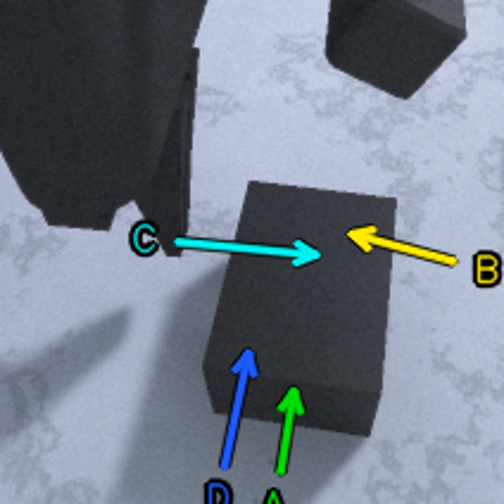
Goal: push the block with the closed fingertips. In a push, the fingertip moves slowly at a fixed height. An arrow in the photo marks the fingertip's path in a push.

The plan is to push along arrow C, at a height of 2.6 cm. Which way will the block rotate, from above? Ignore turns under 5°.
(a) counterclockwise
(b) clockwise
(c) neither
b

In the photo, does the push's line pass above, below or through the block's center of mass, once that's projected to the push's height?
Above it

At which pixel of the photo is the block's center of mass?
(306, 303)

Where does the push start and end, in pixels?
From (178, 242) to (315, 254)
